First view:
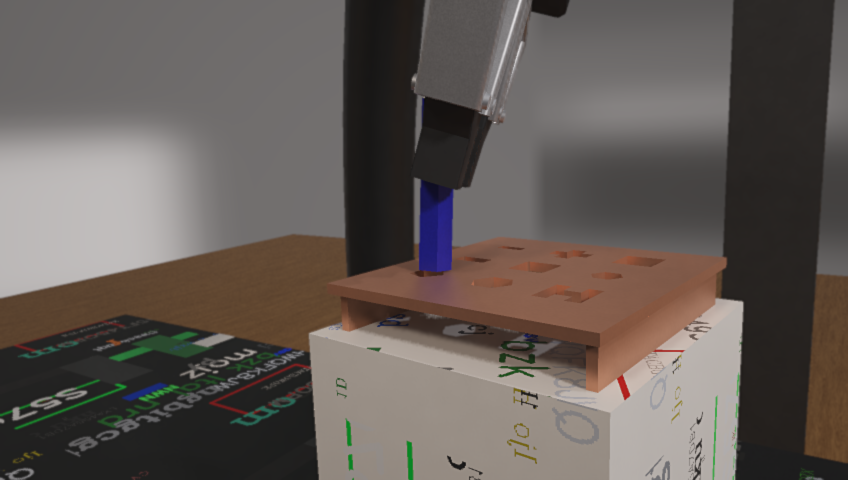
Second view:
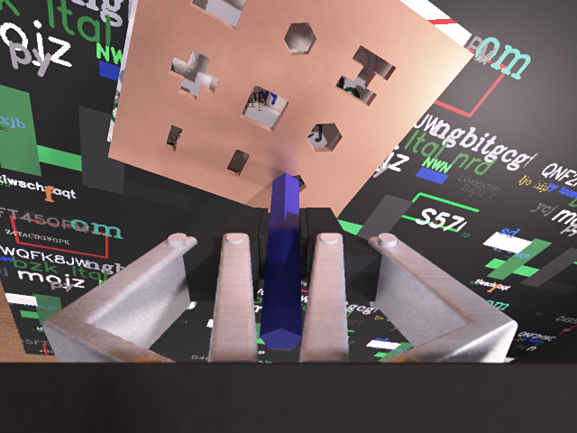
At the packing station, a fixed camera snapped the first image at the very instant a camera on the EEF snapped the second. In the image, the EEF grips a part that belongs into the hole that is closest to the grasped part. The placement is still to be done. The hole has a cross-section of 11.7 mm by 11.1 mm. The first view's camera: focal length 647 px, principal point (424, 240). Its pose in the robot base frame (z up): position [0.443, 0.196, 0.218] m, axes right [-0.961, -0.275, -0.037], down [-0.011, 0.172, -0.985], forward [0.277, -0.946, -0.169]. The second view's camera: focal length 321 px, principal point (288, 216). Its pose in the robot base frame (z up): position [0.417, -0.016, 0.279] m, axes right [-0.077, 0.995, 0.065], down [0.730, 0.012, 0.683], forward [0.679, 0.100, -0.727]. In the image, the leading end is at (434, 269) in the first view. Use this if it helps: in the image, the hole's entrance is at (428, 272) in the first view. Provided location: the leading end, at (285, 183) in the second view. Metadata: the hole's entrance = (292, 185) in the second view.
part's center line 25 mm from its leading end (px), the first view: (436, 192)
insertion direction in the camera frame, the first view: [0.04, 0.98, 0.17]
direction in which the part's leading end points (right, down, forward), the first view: [-0.02, 0.99, 0.10]
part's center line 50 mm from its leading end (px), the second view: (282, 280)
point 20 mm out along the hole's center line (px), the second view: (296, 218)
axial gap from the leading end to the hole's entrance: 1 mm
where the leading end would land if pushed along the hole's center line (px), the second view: (285, 183)
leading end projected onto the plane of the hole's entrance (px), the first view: (434, 271)

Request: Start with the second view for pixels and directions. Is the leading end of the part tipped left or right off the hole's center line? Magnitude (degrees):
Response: right, 4 degrees

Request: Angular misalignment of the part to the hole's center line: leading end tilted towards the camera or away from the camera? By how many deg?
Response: away, 3 degrees

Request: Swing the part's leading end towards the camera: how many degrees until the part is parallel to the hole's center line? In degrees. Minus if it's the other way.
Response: 3

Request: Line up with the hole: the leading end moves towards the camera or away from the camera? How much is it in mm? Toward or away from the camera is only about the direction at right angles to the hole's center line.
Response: away, 2 mm

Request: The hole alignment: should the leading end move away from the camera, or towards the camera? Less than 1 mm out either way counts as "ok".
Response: away

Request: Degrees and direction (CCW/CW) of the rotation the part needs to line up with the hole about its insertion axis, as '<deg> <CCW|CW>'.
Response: 29 CW

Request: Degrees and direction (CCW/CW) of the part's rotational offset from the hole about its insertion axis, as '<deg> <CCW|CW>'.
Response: 29 CCW

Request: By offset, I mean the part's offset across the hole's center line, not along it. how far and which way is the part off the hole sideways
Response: 3 mm left
